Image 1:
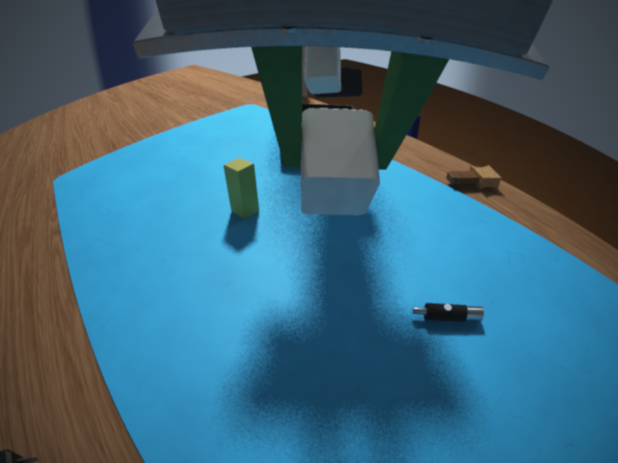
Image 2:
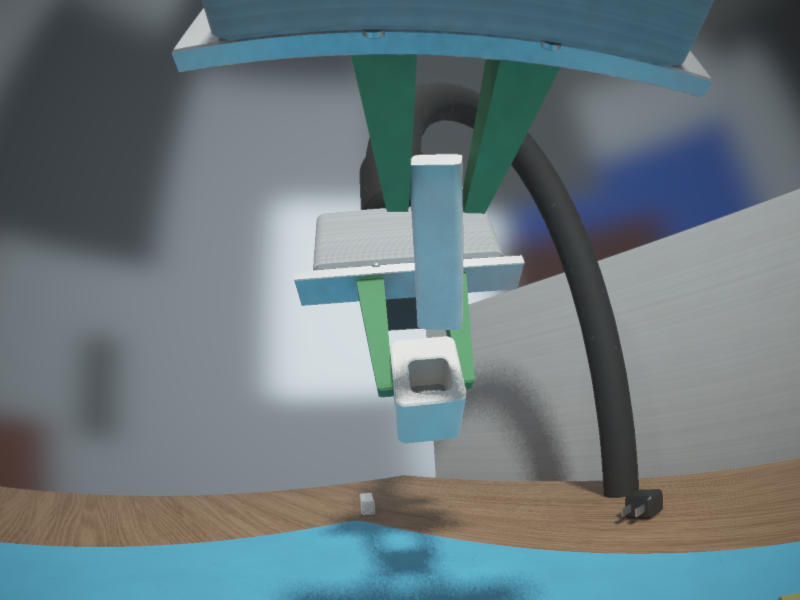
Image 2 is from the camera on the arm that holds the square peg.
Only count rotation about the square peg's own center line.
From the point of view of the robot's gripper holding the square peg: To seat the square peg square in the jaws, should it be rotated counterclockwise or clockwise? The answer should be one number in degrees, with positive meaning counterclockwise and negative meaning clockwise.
10
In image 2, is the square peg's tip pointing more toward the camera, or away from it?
Away
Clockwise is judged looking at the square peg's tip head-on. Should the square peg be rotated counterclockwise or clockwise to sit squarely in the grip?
Clockwise
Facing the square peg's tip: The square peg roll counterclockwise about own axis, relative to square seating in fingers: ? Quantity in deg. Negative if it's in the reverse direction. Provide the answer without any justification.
10
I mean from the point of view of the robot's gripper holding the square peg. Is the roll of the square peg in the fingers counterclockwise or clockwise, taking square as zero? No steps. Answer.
Clockwise
